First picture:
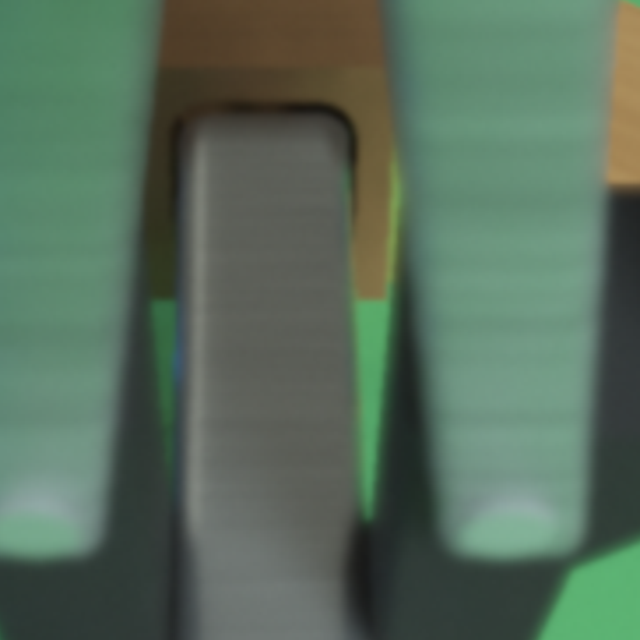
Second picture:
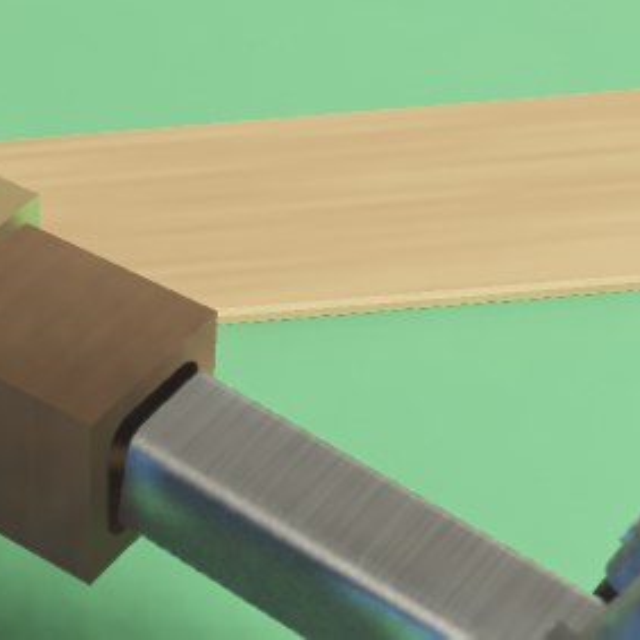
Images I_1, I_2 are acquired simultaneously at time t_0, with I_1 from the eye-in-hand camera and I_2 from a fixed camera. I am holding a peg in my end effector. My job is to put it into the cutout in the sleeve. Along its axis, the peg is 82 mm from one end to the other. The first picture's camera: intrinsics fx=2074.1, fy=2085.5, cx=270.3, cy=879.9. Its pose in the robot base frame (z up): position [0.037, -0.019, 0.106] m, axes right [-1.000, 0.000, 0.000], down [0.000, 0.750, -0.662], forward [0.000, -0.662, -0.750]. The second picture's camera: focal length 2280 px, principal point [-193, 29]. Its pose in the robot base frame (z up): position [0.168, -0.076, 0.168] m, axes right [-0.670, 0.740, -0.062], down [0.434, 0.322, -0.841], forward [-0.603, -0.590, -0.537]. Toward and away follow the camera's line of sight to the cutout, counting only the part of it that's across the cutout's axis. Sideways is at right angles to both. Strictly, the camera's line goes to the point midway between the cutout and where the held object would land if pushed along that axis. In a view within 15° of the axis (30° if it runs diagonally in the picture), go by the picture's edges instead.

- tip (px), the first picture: [264, 187]
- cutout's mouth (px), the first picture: [263, 189]
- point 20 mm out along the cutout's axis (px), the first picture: [262, 341]
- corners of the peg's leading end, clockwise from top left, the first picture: [178, 115], [348, 114], [343, 255], [184, 256]
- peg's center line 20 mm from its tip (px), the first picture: [266, 366]
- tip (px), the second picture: [162, 446]
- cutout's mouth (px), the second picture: [153, 448]
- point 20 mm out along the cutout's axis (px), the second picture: [346, 547]
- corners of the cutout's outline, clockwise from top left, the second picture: [108, 432], [200, 348], [195, 462], [107, 548]
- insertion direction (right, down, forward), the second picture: [-0.74, -0.32, 0.59]
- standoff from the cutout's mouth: 0.9 mm
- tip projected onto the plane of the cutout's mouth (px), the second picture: [154, 442]
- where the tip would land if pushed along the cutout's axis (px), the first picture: [264, 181]
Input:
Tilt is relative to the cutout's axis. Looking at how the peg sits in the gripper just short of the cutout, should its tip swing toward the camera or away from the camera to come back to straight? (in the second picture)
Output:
Its tip should swing 5° away from the camera.
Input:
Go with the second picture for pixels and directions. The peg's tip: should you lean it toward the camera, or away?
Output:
away
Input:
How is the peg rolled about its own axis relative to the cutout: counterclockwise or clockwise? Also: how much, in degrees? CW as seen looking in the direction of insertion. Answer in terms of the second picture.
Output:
0°
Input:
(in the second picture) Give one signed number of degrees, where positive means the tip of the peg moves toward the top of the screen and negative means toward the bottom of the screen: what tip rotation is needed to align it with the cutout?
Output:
-4
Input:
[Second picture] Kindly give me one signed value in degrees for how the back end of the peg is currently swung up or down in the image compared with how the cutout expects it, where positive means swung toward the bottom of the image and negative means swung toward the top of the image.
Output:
+4°
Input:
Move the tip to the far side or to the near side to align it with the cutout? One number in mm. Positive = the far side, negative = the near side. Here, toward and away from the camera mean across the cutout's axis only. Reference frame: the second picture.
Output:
+0.4
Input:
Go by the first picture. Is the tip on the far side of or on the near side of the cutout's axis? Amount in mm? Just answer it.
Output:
0.6 mm to the near side
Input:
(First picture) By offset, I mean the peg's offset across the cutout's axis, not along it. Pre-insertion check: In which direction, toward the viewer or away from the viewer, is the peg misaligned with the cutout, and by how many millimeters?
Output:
Toward the viewer, 0.6 mm
